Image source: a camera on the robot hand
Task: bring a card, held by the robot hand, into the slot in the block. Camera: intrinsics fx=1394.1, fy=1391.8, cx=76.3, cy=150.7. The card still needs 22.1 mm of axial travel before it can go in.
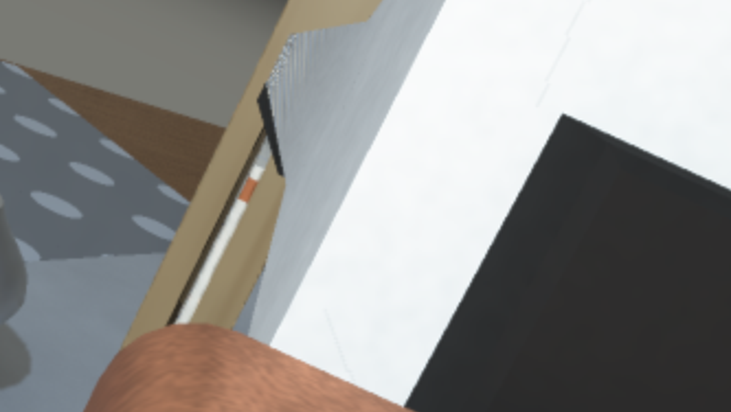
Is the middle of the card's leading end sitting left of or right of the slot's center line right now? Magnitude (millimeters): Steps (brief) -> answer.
Tip at [219, 238], slot at [229, 209]
Gap along the axis ≈ 22.1 mm
Pushed straight in, it lands at [233, 211]
Its miss has a component of 3.4 px right
Scale that way ≈ 6.2 px/mm
Offset = 3.4 / 6.2 = 0.5 mm
Final answer: 0.5 mm right

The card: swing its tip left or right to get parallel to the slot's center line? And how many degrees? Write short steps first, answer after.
Tip at [219, 238]
30 mm back along its center line: [196, 288]
If it were straight, that would be at [194, 287]
The difference has a component of 1.4 px right
At about 7.96 px/mm, that's 1.4 / 7.96 = 0.2 mm
Its rear end leans asin(0.2 / 30) = 0° that way
Final answer: 0°
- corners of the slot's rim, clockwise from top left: [298, 54], [310, 59], [164, 356], [153, 351]
